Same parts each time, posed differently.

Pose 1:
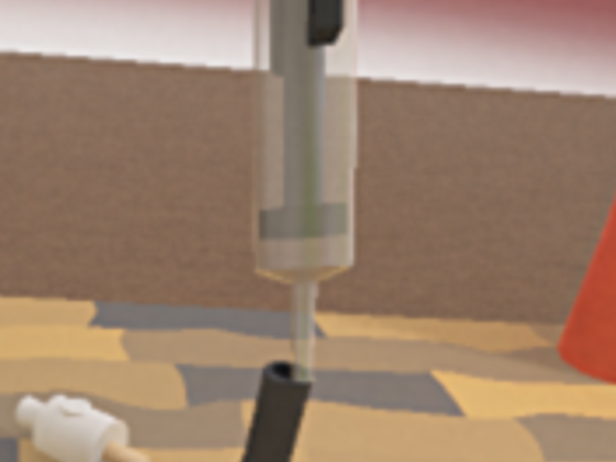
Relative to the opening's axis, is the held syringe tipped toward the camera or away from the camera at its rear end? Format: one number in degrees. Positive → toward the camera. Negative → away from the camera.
-20
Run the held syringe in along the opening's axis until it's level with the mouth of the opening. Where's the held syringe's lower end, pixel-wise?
(301, 385)

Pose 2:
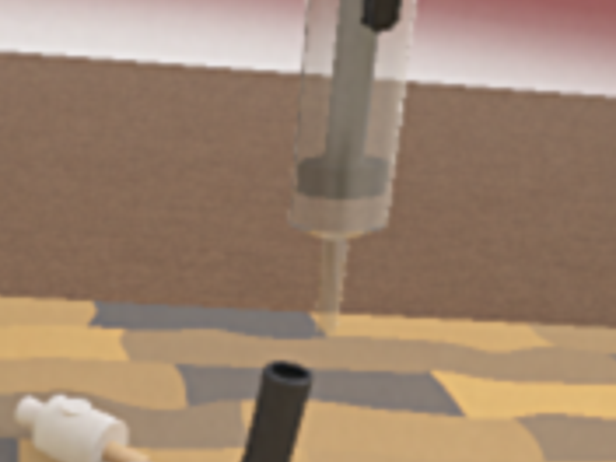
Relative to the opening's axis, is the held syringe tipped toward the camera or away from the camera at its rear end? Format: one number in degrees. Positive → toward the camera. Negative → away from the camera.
-5
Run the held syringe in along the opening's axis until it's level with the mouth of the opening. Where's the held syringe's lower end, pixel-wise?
(317, 363)

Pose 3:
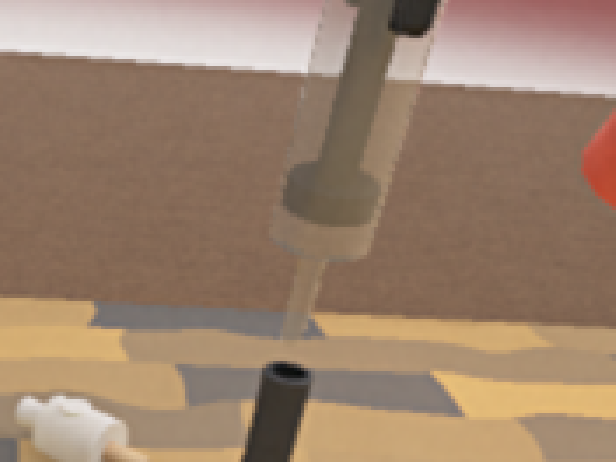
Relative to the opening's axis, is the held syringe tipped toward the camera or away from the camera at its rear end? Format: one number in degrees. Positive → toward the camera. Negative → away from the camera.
5
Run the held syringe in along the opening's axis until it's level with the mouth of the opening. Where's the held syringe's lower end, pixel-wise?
(283, 371)

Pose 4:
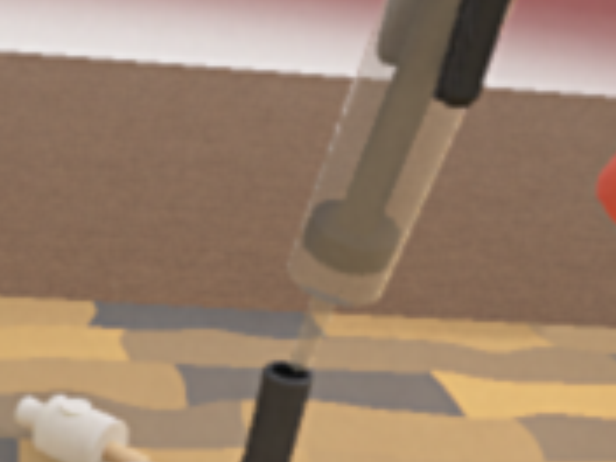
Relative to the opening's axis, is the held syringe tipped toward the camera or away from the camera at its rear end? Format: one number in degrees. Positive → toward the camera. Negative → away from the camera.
11
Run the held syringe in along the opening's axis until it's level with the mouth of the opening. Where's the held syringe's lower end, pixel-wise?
(297, 367)

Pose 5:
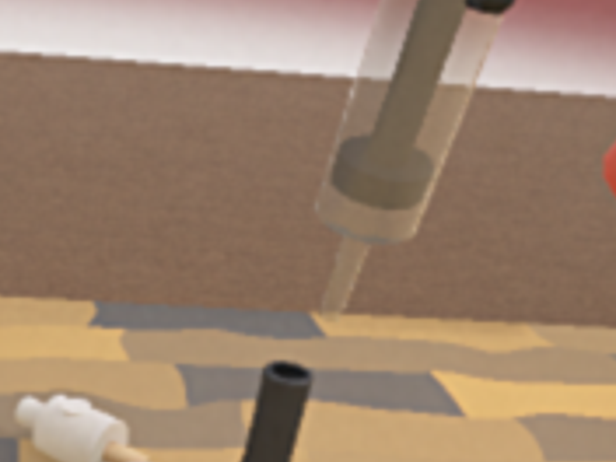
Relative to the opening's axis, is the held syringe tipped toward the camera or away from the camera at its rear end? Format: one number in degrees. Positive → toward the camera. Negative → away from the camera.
10
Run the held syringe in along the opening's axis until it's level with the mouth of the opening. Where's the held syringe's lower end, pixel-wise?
(314, 372)

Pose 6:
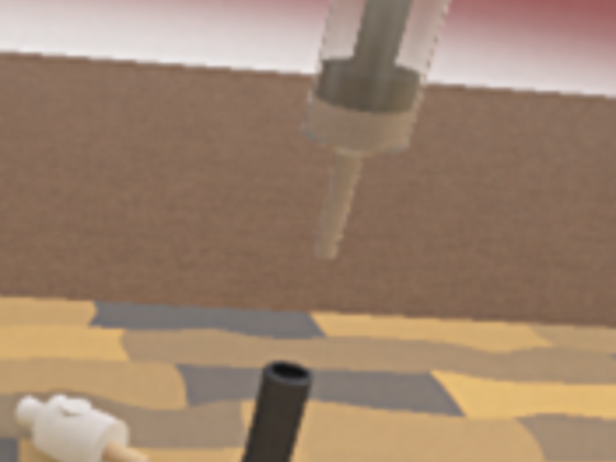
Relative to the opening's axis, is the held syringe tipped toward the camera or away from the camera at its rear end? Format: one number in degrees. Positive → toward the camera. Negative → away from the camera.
0
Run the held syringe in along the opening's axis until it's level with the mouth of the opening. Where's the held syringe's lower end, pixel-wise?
(294, 371)
